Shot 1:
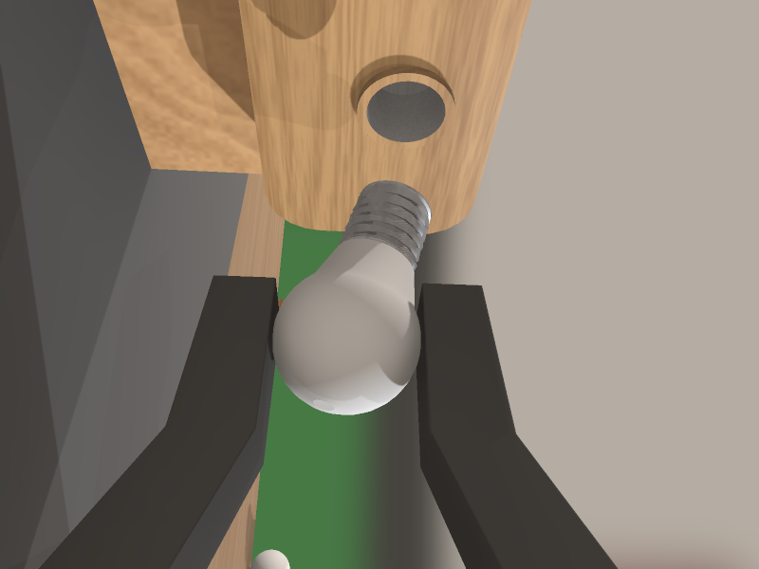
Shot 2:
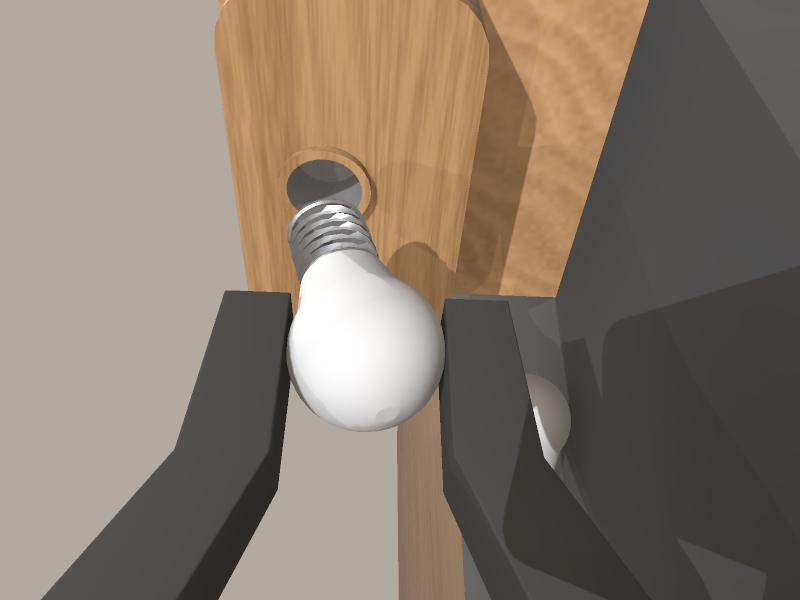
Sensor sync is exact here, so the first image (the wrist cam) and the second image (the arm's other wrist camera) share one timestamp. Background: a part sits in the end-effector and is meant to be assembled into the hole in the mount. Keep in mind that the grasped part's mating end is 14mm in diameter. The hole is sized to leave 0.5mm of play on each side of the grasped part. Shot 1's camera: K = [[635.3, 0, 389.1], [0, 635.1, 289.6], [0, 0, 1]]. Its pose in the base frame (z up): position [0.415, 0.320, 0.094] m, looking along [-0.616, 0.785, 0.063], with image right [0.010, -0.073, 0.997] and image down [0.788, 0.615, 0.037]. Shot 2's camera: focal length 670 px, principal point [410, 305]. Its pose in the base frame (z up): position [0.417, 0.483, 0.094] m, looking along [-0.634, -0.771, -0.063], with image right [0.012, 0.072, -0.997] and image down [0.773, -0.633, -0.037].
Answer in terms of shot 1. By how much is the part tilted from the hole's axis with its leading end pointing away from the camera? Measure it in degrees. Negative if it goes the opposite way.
2

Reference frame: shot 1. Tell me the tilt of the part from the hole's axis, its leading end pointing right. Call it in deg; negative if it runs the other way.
16

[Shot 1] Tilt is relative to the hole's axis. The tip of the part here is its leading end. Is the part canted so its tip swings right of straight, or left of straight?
Right

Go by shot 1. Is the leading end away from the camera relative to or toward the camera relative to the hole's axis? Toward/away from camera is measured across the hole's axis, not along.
Away

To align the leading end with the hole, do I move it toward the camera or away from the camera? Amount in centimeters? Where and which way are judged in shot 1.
0.52 cm toward

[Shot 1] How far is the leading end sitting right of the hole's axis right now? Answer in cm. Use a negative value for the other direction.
-0.22
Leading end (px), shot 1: [395, 206]
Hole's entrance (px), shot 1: [406, 113]
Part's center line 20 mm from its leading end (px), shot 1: [363, 294]
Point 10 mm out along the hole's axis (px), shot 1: [407, 151]
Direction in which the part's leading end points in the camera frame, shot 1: [0.27, -0.80, 0.54]
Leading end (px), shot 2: [325, 228]
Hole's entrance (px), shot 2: [324, 191]
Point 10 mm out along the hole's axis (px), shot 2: [320, 222]
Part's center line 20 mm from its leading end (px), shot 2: [352, 309]
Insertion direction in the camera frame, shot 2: [-0.02, -0.71, 0.70]
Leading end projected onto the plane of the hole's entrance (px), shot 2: [332, 169]
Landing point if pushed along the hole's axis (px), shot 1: [394, 133]
